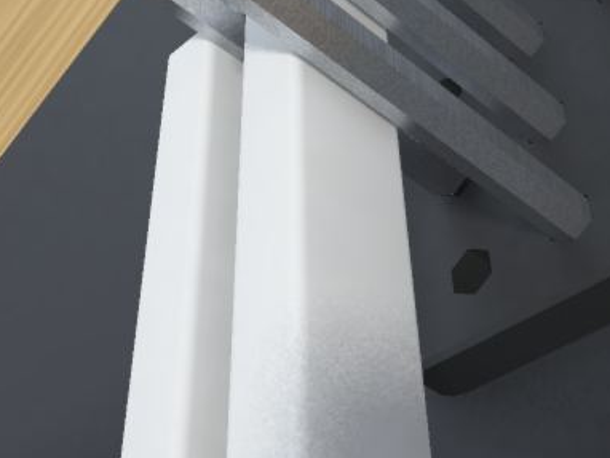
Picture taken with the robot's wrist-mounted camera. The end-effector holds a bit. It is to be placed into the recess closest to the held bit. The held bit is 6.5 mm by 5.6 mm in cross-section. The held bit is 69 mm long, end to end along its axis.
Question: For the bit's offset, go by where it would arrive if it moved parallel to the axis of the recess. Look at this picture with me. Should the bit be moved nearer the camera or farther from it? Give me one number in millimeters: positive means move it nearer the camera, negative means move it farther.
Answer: -0.6 mm
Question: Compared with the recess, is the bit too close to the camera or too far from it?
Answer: Too close
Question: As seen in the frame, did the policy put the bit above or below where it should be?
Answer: Below
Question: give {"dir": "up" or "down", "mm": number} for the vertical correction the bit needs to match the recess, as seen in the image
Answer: {"dir": "up", "mm": 0.8}
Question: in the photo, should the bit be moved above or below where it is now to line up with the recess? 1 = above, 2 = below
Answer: 1
